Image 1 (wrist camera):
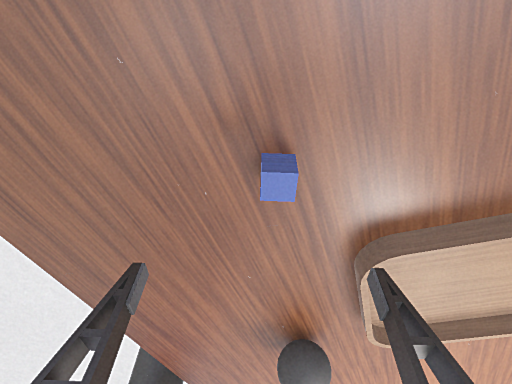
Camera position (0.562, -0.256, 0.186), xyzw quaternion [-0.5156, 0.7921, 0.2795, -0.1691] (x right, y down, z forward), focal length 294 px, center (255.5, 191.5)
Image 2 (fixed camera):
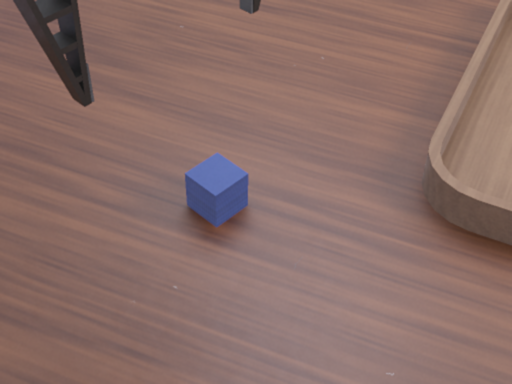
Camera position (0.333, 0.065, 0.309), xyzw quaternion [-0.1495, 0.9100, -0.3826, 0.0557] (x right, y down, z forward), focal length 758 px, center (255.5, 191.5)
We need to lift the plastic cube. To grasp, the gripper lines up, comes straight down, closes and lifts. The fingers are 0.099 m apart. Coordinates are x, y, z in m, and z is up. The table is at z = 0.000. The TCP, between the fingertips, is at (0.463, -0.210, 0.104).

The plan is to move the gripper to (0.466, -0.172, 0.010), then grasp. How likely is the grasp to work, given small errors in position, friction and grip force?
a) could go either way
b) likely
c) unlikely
c
